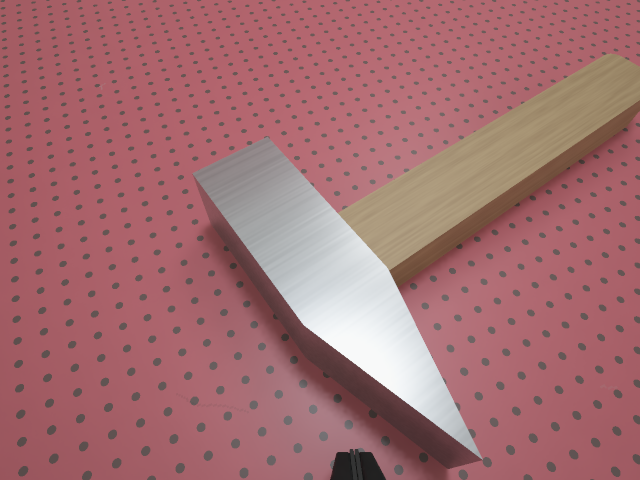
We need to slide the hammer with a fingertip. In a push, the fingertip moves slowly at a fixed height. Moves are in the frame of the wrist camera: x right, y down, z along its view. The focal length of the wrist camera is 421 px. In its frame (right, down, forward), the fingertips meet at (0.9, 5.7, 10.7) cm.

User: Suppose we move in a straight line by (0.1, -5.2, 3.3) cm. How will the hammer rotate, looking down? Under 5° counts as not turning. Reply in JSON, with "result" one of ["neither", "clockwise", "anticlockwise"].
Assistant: {"result": "anticlockwise"}
